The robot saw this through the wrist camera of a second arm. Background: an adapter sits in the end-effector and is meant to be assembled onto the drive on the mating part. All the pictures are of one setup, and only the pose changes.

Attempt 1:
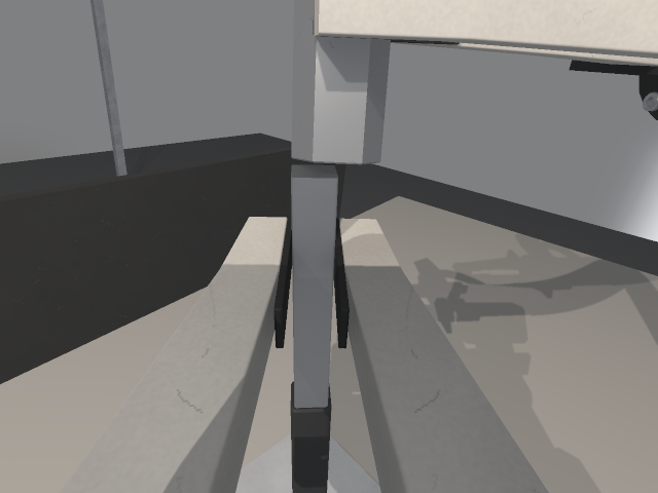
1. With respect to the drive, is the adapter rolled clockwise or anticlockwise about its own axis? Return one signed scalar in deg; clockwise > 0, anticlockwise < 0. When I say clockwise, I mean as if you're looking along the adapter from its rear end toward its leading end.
-26
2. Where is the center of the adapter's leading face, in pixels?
(336, 160)
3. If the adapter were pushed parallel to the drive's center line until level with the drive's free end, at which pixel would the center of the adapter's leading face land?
(335, 168)

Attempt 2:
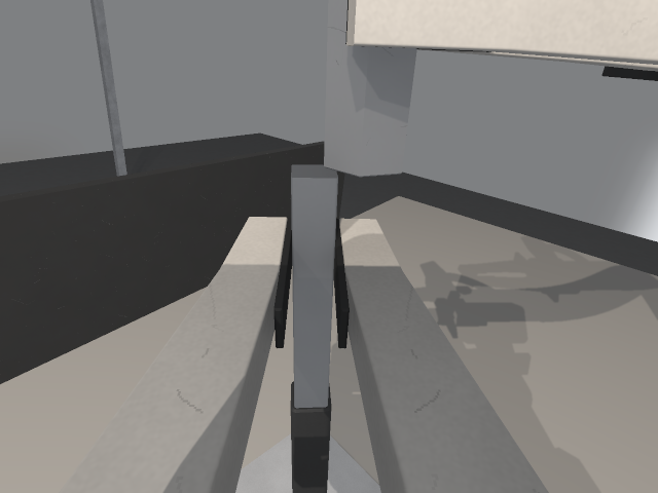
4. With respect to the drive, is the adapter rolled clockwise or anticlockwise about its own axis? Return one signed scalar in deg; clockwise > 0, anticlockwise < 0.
15
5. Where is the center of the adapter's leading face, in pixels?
(364, 165)
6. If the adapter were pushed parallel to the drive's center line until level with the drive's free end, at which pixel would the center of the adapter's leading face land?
(364, 165)

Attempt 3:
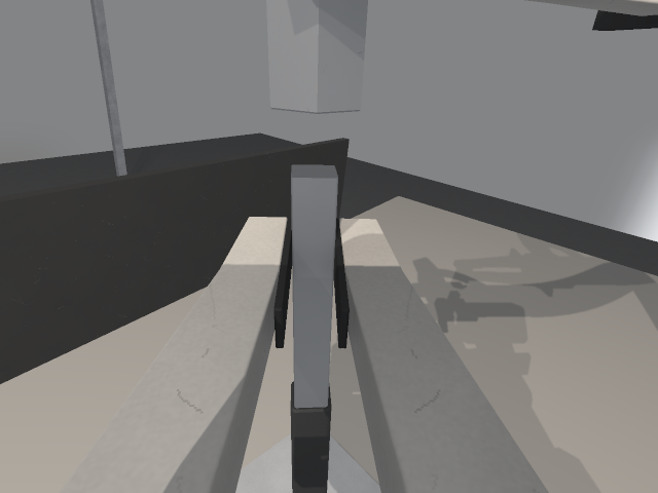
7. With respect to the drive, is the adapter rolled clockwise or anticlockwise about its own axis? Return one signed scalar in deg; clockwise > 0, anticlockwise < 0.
0
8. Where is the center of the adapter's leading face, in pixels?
(314, 106)
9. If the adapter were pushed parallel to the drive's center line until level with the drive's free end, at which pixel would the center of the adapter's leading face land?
(314, 171)

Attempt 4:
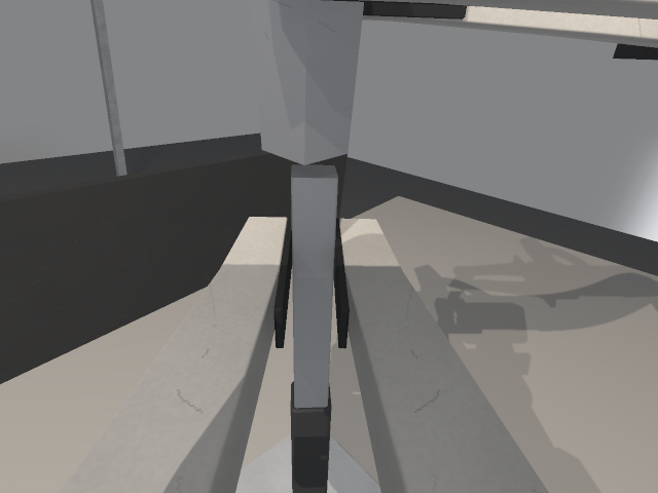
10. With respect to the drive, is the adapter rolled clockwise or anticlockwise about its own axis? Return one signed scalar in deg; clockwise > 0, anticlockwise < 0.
2
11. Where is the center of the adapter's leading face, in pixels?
(305, 140)
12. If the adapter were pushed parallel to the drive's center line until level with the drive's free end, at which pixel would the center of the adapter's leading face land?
(305, 171)

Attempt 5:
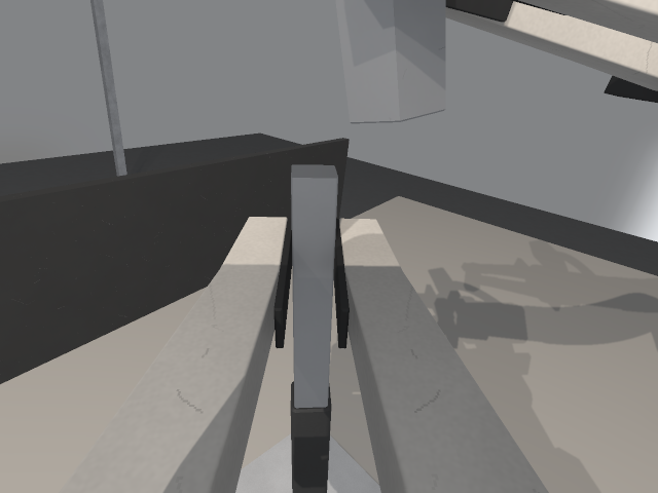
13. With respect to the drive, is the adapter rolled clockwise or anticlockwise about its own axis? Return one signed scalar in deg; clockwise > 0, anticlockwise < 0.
8
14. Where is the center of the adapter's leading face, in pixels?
(394, 113)
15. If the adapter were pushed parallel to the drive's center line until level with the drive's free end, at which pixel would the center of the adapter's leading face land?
(387, 179)
